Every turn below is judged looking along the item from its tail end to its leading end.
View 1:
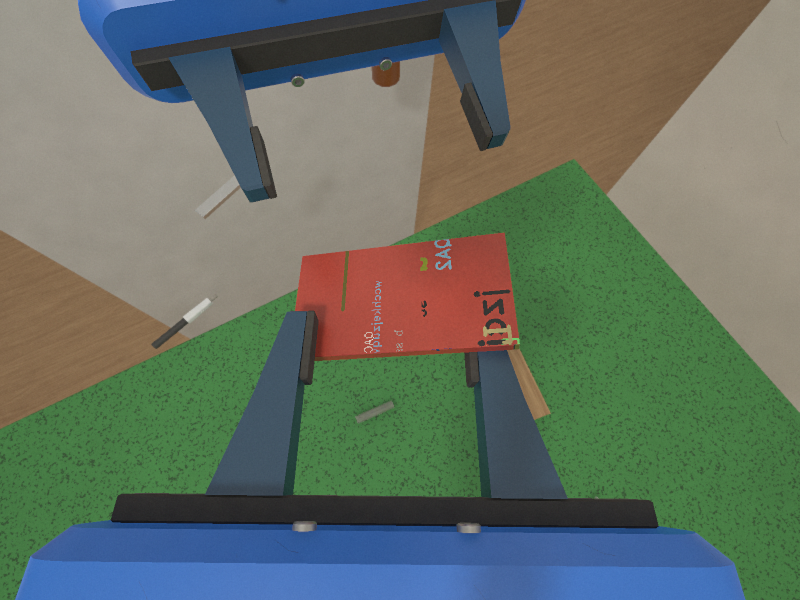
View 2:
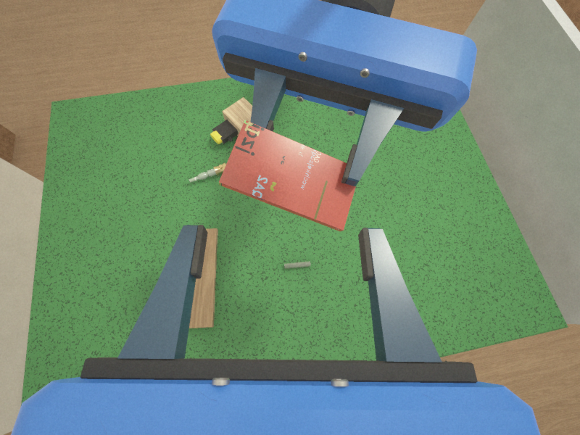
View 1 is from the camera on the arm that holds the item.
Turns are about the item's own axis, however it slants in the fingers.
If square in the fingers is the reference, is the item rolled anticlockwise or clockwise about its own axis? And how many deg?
Anticlockwise, 14°
